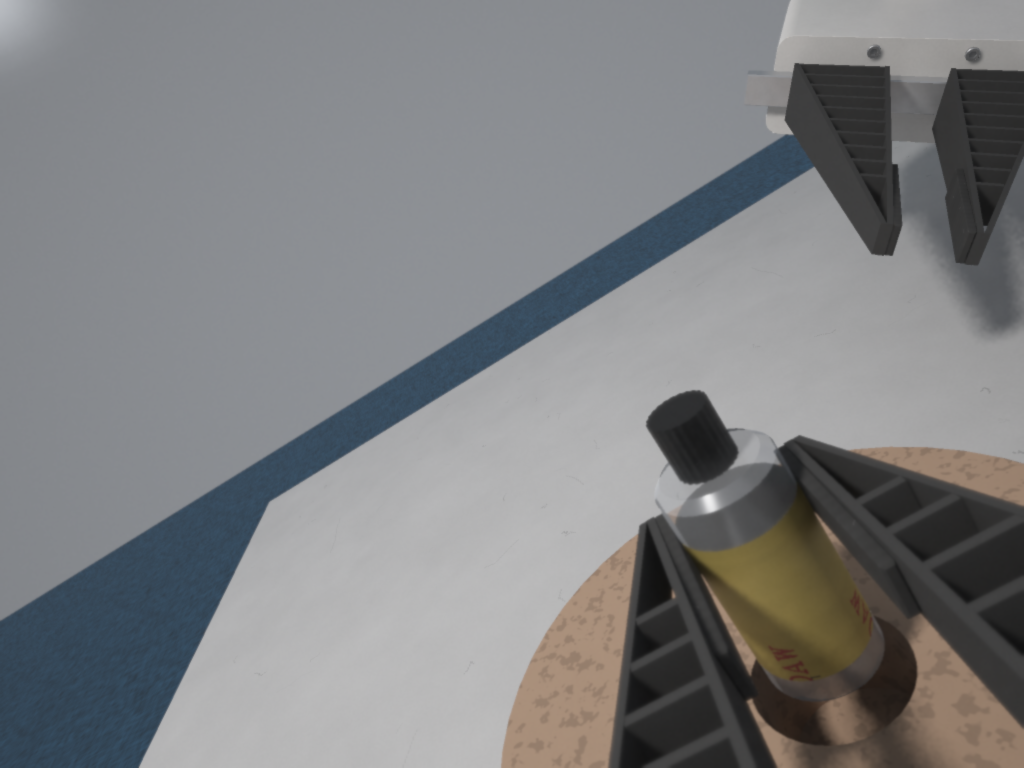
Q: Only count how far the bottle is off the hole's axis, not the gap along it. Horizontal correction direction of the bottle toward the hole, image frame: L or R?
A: L
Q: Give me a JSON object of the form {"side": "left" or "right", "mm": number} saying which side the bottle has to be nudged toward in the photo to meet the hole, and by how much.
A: {"side": "left", "mm": 1.0}
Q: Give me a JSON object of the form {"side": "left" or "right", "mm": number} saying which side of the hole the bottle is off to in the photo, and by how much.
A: {"side": "right", "mm": 1.0}
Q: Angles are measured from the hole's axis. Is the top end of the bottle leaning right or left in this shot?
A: Left.
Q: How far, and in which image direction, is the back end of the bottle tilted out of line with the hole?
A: 2° to the left
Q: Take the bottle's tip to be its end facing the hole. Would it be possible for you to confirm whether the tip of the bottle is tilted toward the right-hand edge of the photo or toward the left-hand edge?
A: It is tilted toward the right-hand edge.
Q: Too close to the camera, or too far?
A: Too far.
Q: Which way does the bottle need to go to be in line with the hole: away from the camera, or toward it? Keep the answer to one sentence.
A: It needs to go toward the camera.
